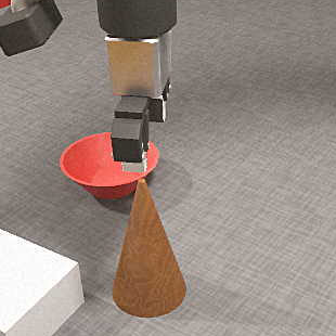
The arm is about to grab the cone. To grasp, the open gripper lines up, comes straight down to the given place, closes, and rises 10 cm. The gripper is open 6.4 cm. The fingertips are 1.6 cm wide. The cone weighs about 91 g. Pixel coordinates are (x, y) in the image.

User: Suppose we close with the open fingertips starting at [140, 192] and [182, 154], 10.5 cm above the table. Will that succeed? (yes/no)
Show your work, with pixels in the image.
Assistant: Way in: a finger hits the cone at [143, 179].
Answer: no
